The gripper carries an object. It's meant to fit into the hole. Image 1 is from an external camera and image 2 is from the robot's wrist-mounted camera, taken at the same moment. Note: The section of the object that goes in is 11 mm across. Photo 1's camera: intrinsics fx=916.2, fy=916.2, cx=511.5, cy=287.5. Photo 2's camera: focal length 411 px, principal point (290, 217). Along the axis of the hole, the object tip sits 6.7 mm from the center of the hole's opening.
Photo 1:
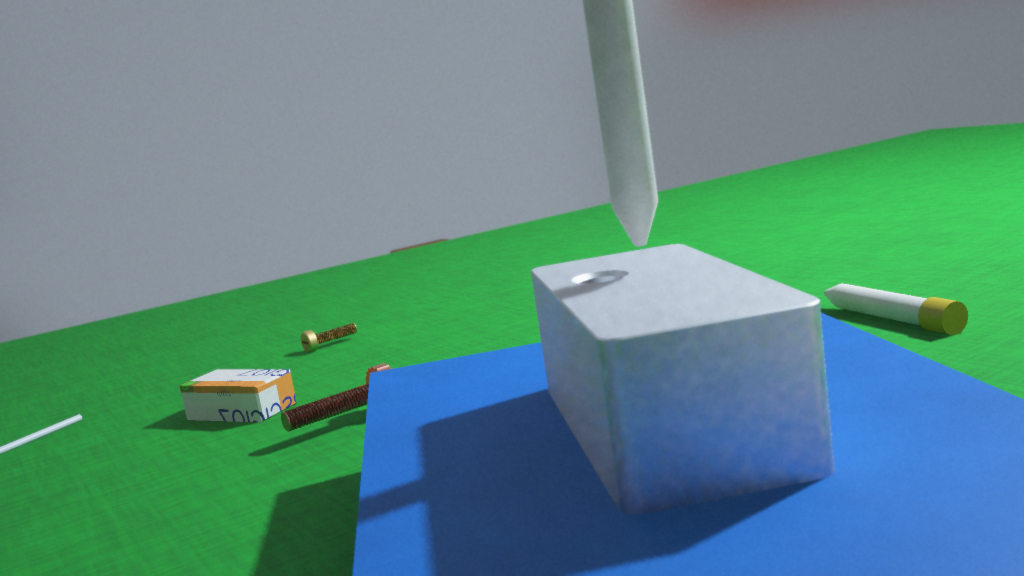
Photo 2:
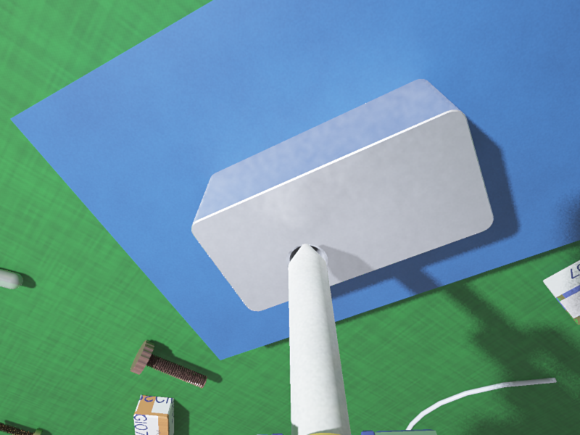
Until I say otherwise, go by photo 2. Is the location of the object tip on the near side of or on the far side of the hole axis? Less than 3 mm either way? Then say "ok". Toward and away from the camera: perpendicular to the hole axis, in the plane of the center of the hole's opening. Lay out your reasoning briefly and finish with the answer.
Photo 2: leading end at (305, 247), hole at (306, 261)
Photo 1: leading end at (640, 245), hole at (600, 276)
Let g be the gap along the axis, d the offset away from photo 2's camera, and s the offset to the right in photo 2
s ≈ -0.2 mm
In photo 2 it looks -4.2 mm out along the axis: 0.62 g + 0.79 d = -4.2
In photo 1 it looks 6.2 mm out along the axis: 0.98 g + 0.04 d - 0.19 s = 6.2
Solving: g = 6.7 mm, d = -10.6 mm
Answer: Near side
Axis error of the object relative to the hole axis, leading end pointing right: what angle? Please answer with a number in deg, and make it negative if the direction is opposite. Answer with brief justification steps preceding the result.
Leading end at (305, 247)
50 mm back along its center line: (317, 395)
If it were straight, that would be at (311, 394)
The difference has a component of 6.3 px right
At about 4.96 px/mm, that's 6.3 / 4.96 = 1.3 mm
Its rear end leans asin(1.3 / 50) = 1° that way, so its leading end points left
Answer: -1
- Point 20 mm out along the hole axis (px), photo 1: (589, 195)
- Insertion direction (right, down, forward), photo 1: [0.15, 0.97, 0.19]
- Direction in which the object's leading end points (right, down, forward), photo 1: [0.16, 0.96, 0.21]
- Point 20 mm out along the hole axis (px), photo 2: (308, 304)
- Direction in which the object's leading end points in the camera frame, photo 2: [-0.02, -0.54, 0.84]
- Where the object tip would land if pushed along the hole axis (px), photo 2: (305, 234)
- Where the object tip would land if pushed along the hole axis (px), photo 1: (643, 272)
